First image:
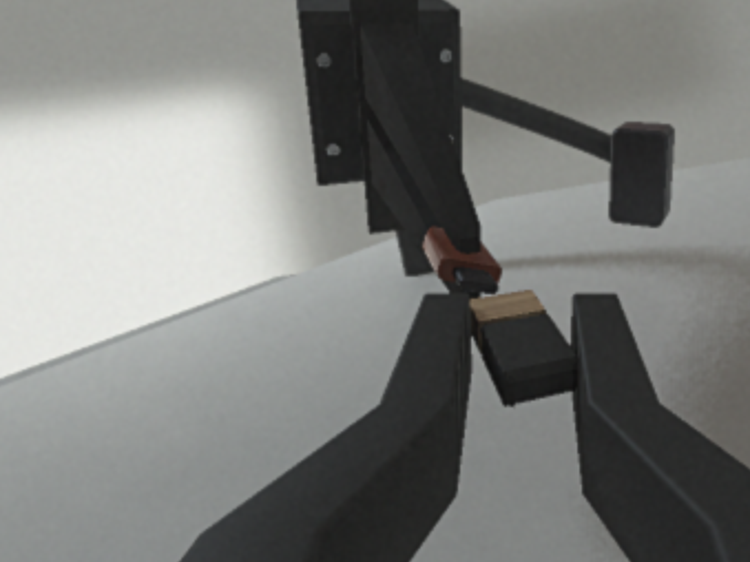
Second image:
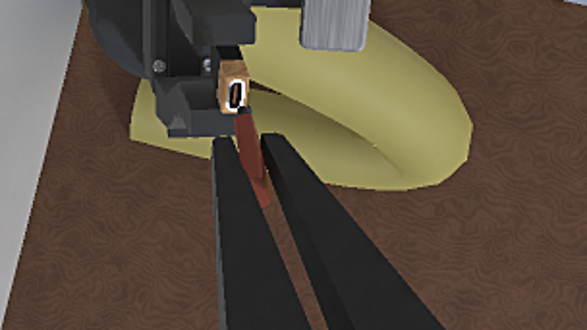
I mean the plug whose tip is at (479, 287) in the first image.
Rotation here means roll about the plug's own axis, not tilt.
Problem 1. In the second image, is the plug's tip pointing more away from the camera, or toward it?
Away
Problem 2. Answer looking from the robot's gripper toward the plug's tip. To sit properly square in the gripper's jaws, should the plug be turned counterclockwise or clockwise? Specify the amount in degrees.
Clockwise, 19°
